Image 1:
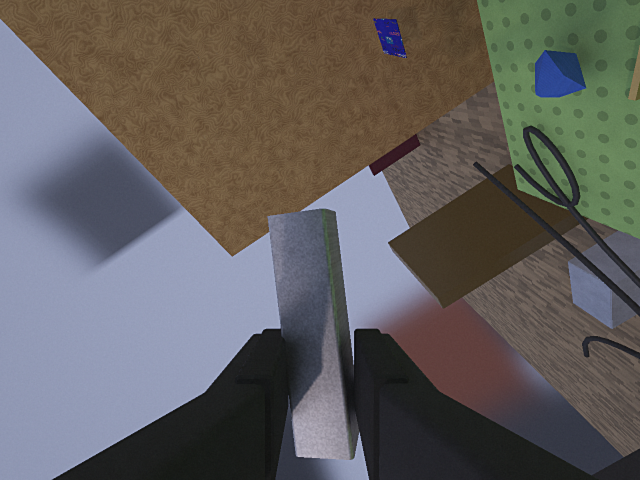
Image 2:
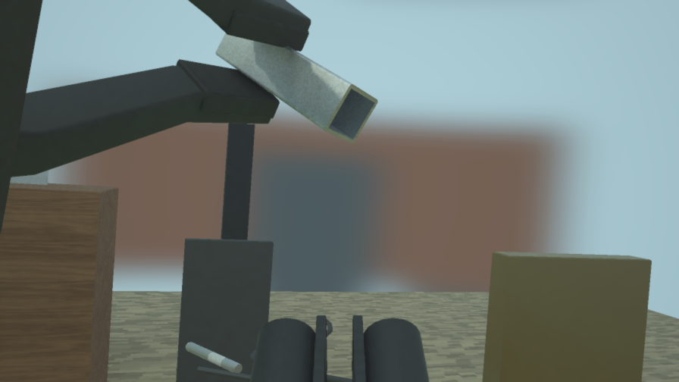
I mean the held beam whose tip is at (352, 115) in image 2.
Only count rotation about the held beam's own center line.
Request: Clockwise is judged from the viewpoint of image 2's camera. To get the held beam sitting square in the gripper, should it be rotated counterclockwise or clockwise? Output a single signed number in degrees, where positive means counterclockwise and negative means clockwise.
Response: 14.4
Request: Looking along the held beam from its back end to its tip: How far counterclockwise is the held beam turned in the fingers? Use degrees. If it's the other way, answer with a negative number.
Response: 14.4
